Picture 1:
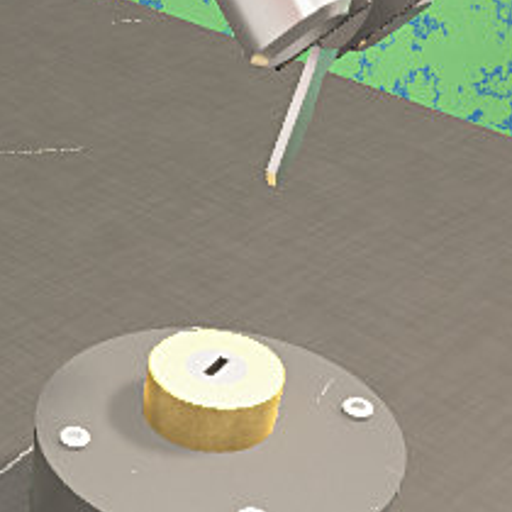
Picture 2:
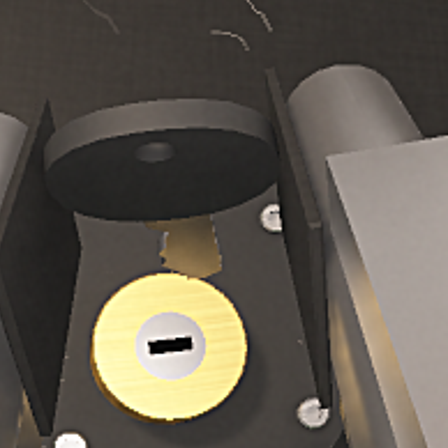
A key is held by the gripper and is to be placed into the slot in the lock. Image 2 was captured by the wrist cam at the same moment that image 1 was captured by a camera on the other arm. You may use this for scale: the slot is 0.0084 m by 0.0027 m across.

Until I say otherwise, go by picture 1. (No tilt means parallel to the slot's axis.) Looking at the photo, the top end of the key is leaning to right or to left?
right
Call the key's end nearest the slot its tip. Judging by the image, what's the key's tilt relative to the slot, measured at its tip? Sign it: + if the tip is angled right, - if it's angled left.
-9.2°
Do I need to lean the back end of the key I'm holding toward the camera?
Yes.
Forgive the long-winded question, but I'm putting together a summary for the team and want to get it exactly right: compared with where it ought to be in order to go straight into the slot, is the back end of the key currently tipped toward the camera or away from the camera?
Away
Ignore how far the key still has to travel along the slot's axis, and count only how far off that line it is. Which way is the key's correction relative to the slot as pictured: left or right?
Left
